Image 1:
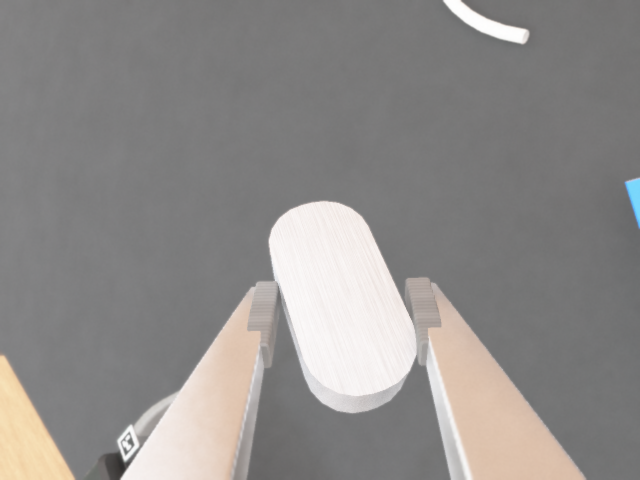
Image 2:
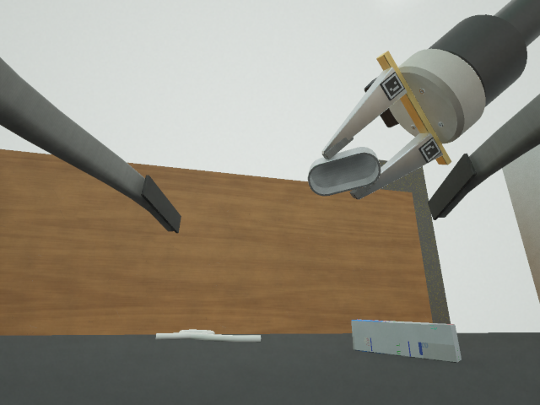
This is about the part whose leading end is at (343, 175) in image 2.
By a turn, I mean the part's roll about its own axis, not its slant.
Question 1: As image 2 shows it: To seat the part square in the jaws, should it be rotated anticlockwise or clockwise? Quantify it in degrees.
Anticlockwise, 18 degrees
